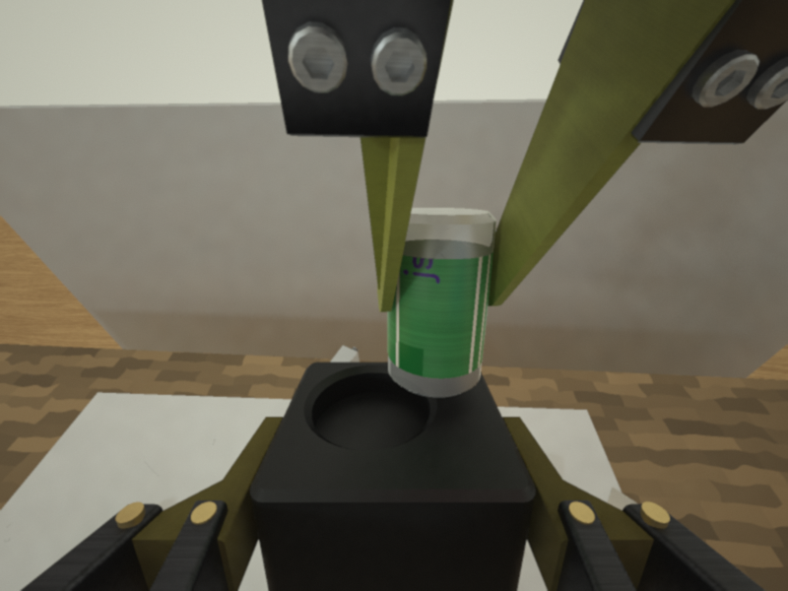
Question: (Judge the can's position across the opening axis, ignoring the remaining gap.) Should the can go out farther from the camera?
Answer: No
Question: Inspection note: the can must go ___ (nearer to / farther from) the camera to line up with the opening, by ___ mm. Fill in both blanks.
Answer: Nearer to, 7.1 mm
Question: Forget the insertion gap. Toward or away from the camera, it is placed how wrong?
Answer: Too far away from the camera
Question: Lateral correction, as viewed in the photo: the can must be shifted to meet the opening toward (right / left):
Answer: Left
